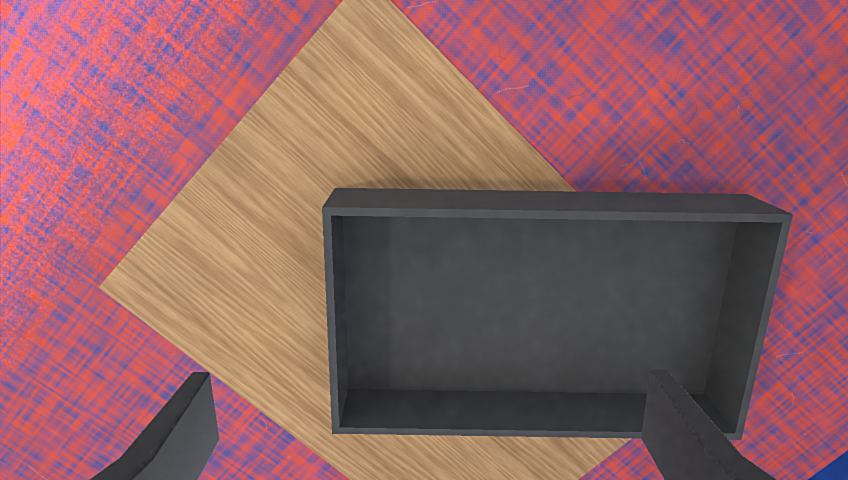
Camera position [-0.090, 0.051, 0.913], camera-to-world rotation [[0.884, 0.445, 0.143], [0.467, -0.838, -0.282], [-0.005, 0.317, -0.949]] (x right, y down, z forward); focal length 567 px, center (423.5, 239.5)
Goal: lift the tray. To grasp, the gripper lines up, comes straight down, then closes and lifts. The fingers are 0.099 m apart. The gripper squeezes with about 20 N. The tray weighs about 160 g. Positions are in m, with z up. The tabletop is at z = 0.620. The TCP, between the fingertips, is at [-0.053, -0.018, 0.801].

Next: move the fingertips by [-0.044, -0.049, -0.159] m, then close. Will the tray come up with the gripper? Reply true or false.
true

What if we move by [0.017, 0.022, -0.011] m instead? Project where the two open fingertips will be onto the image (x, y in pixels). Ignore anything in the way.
[330, 340] and [740, 338]

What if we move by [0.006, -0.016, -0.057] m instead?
[273, 350] and [569, 348]

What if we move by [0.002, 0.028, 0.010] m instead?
[255, 335] and [752, 332]

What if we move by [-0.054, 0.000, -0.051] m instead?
[108, 234] and [435, 232]
